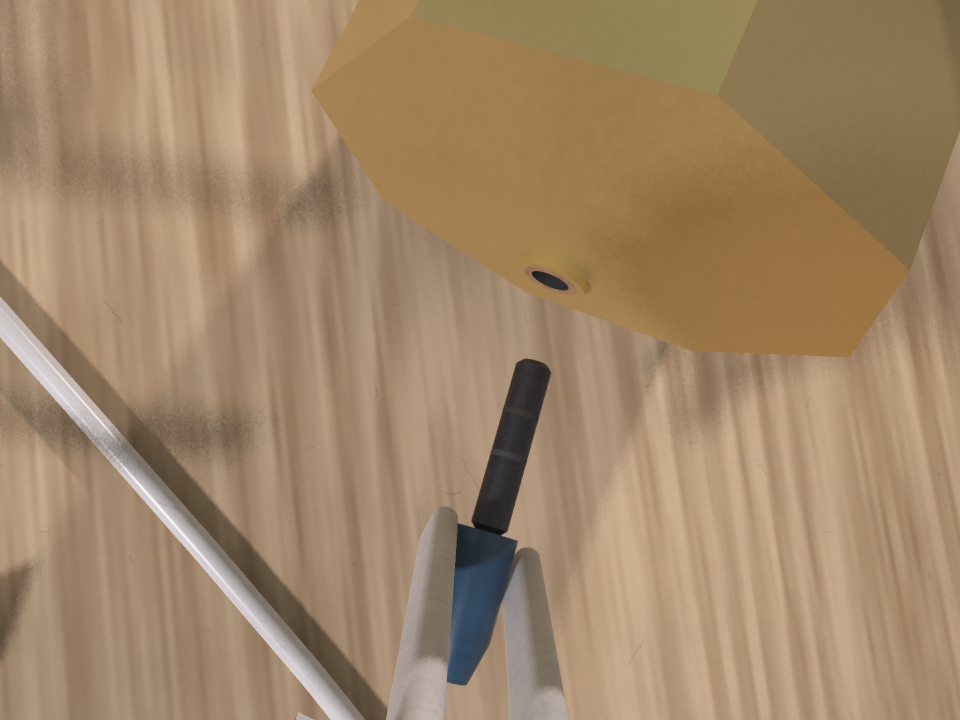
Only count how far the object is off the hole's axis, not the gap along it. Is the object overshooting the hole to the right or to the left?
right

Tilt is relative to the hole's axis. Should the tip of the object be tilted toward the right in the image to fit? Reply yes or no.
yes

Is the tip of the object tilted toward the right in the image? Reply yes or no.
no

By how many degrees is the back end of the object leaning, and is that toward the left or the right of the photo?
8°, toward the right.

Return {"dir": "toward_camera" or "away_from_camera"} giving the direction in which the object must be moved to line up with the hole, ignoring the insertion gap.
{"dir": "toward_camera"}
